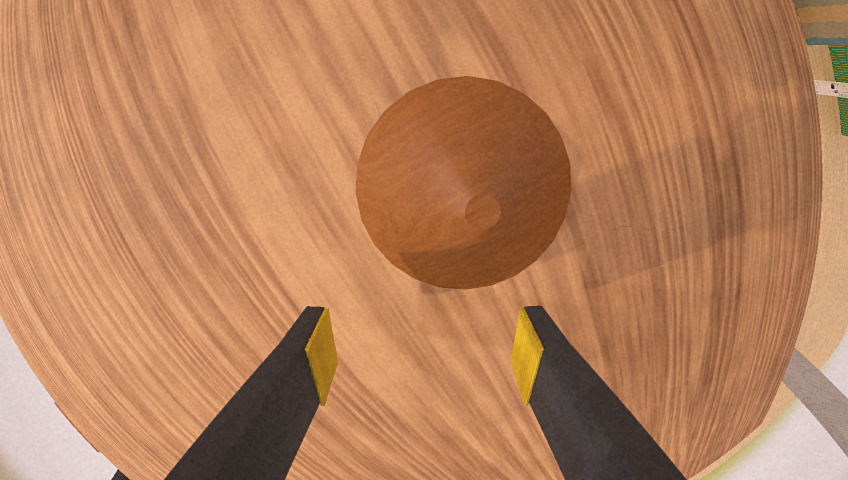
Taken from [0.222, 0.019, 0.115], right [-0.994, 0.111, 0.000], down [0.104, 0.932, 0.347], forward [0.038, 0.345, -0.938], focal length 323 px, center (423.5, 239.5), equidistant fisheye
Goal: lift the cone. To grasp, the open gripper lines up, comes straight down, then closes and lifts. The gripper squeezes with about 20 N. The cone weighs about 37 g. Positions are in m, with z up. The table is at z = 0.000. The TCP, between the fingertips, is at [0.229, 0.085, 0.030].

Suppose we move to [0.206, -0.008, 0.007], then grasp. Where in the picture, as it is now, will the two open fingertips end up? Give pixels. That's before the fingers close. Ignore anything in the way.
[369, 42] and [551, 49]

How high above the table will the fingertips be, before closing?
0.007 m

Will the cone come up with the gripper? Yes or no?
No

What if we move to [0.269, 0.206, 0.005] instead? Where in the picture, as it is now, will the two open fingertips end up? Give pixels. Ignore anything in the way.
[335, 458] and [430, 463]
